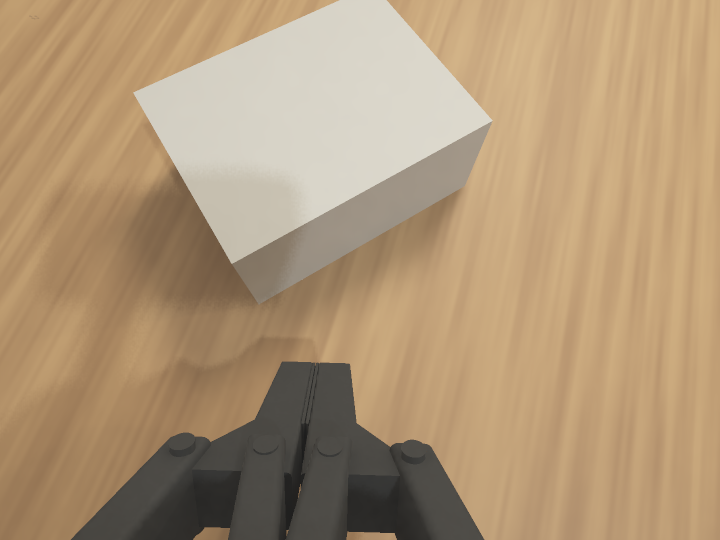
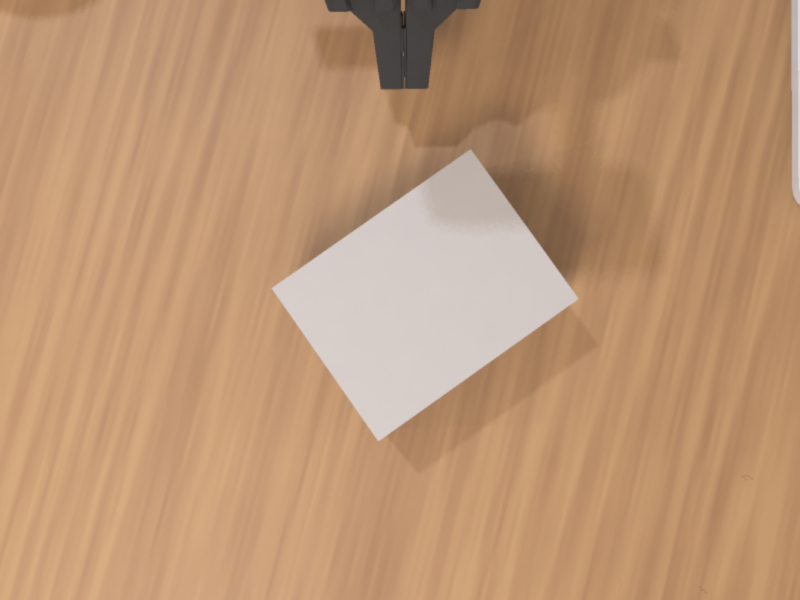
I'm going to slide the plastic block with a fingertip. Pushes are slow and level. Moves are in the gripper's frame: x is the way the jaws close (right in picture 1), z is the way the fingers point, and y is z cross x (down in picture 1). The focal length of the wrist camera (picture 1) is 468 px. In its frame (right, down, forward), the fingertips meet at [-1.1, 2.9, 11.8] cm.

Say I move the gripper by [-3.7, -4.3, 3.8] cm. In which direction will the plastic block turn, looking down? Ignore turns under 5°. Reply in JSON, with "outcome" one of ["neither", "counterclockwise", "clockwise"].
{"outcome": "clockwise"}

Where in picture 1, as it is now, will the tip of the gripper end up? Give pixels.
[201, 183]

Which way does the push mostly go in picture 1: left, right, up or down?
up

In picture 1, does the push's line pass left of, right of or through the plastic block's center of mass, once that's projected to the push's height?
Left of it

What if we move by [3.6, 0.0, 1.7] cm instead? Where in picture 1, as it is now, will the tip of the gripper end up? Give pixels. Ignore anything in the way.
[447, 354]
